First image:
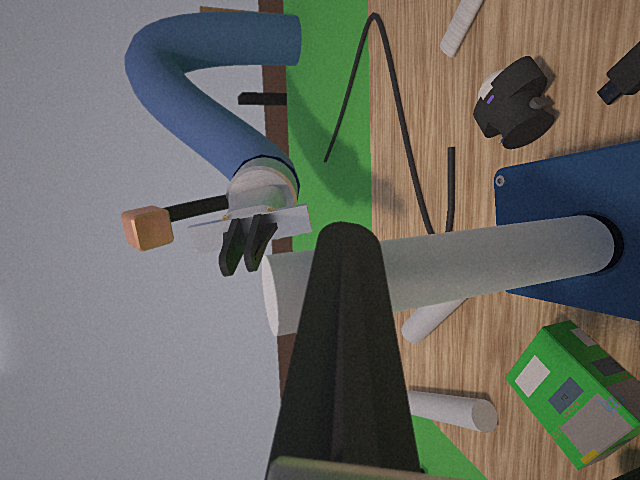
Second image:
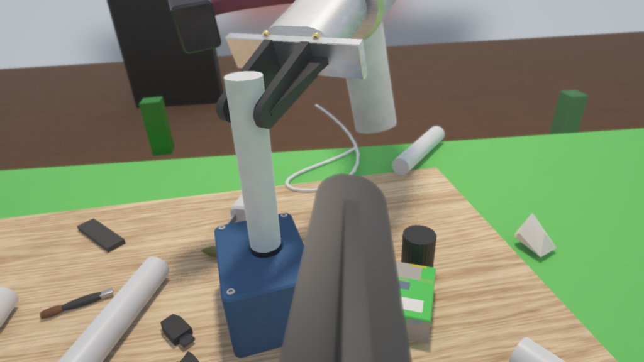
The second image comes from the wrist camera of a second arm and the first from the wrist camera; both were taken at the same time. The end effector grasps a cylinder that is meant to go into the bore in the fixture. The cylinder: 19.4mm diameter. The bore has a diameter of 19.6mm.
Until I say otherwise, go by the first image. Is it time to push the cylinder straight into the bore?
Yes. It's lined up and straight, so slide it straight in.
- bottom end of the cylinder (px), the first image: (581, 244)
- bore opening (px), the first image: (588, 243)
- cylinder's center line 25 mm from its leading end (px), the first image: (524, 253)
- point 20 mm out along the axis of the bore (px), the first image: (543, 250)
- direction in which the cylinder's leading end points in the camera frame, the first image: [0.95, -0.11, 0.31]
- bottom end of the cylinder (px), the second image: (265, 242)
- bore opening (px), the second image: (266, 246)
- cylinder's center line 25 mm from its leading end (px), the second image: (261, 209)
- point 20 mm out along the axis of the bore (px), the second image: (262, 220)
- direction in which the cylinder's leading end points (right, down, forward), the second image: [0.04, 0.88, 0.48]
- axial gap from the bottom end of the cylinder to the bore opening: 2.9 mm
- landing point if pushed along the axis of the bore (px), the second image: (266, 246)
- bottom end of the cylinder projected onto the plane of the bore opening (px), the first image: (587, 243)
